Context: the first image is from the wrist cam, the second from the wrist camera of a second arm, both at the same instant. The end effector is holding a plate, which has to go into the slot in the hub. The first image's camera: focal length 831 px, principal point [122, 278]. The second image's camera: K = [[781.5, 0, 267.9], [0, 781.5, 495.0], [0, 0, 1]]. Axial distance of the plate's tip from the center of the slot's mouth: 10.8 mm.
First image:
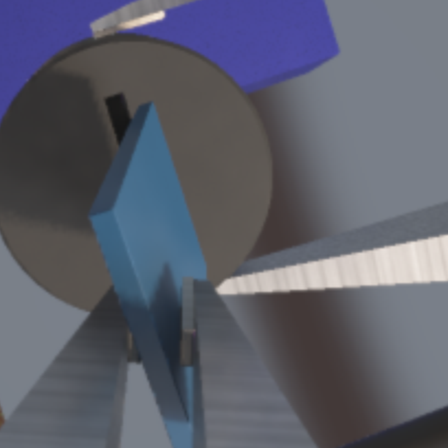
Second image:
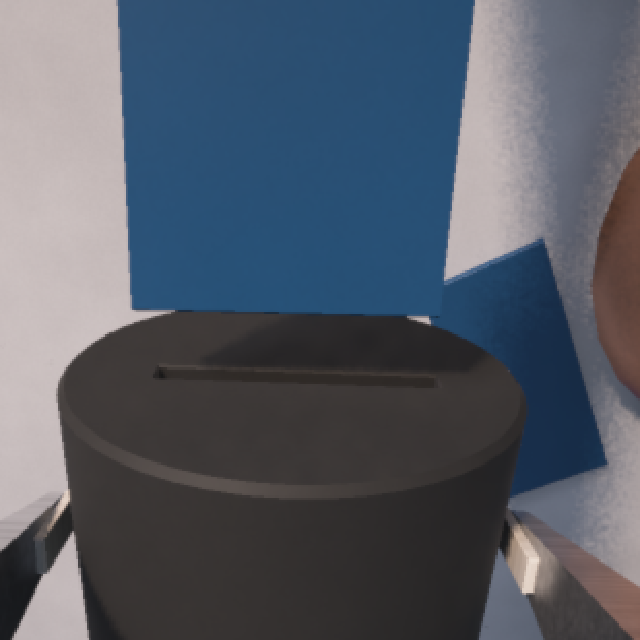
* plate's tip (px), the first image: [173, 188]
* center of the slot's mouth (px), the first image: [138, 179]
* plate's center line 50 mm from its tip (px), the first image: [164, 268]
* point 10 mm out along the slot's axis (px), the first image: [141, 188]
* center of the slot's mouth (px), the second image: [296, 376]
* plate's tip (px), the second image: [285, 311]
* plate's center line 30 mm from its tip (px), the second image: [294, 18]
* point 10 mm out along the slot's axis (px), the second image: [300, 302]
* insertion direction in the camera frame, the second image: [-0.02, 0.85, 0.52]
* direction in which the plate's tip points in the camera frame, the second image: [-0.02, 0.92, 0.40]
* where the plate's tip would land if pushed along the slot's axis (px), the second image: [282, 395]
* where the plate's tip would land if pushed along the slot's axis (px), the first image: [168, 178]

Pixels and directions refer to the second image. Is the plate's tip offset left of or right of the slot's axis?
left

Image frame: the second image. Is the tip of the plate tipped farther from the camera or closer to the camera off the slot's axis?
closer

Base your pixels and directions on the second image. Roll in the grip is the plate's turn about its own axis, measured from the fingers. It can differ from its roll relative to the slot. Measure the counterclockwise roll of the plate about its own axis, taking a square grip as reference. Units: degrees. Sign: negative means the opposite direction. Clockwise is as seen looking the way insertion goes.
21

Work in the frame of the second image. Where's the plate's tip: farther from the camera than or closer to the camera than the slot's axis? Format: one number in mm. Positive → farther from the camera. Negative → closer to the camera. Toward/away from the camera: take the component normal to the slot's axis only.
-6
